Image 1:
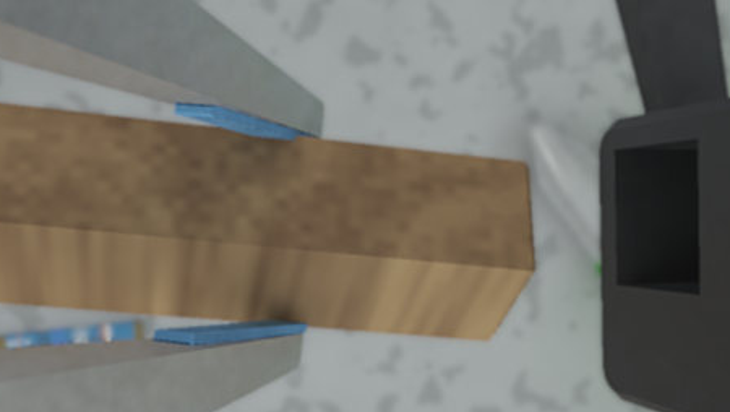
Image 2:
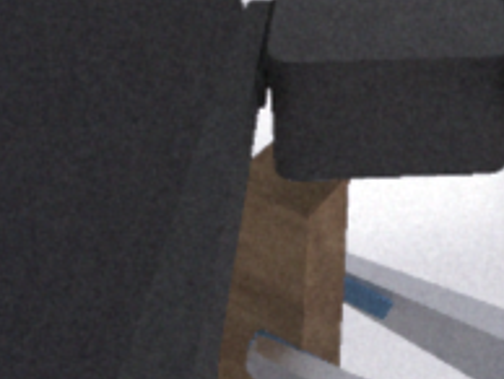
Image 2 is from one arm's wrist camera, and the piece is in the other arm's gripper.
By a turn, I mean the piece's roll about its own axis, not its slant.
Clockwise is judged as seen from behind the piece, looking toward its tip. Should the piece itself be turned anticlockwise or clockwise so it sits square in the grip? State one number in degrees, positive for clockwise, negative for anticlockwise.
30
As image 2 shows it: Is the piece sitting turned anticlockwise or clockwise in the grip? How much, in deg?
30° clockwise
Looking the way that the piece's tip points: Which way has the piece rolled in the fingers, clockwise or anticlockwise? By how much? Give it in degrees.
30° anticlockwise
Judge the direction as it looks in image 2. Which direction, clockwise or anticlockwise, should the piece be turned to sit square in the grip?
anticlockwise
